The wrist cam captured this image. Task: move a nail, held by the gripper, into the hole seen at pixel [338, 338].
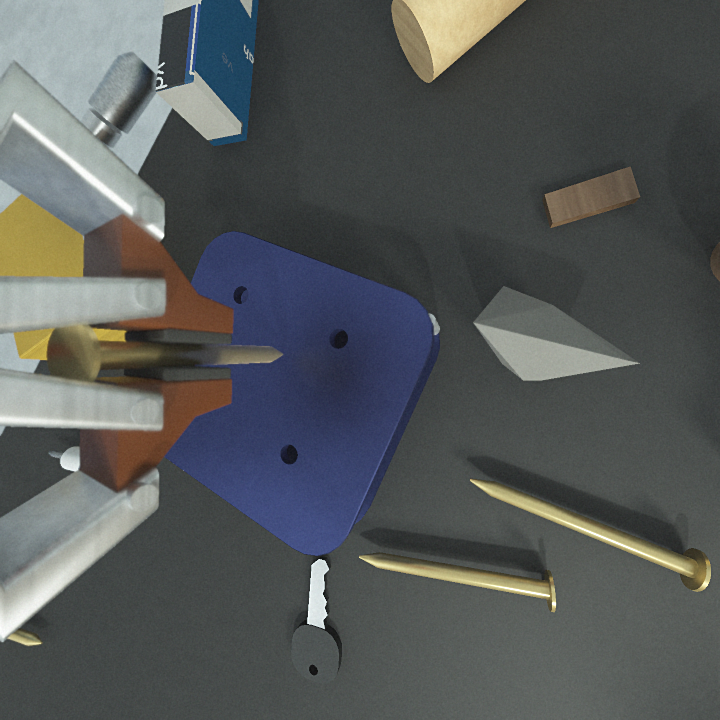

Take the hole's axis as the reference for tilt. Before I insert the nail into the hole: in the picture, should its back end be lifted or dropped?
Lifted
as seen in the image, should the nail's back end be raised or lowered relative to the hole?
it should be raised.
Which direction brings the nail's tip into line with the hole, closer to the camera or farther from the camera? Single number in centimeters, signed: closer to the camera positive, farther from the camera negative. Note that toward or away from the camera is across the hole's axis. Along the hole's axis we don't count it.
1.74
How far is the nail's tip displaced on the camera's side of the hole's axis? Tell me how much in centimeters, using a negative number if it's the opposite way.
-1.74
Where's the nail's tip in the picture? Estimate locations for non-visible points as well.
[282, 354]
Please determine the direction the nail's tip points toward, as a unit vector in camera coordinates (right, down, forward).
[0.32, -0.02, 0.95]
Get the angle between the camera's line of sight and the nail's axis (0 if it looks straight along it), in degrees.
31°
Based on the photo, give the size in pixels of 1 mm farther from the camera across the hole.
2.7
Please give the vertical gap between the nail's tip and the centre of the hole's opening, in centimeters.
0.47 cm
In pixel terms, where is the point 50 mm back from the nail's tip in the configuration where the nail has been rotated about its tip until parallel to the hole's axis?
[158, 335]
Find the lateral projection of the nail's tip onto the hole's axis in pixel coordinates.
[333, 336]
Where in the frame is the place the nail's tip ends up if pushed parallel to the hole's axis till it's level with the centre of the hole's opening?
[289, 355]
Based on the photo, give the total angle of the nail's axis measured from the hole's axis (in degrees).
5°
